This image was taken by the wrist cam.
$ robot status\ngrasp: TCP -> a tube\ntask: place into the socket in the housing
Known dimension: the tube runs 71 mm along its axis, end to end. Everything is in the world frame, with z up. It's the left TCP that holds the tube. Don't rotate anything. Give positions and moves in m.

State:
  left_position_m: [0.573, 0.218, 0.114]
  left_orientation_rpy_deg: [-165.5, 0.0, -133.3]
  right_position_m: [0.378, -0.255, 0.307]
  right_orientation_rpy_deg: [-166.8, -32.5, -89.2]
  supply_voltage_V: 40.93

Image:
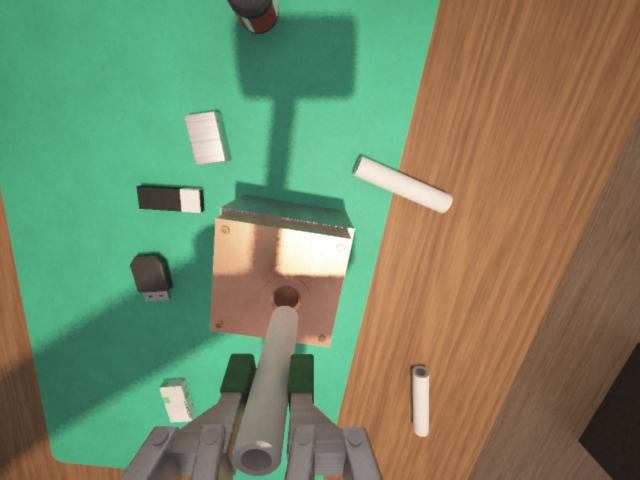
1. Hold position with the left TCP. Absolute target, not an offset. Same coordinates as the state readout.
[0.573, 0.218, 0.114]

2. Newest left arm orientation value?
[-165.5, 0.0, -133.3]
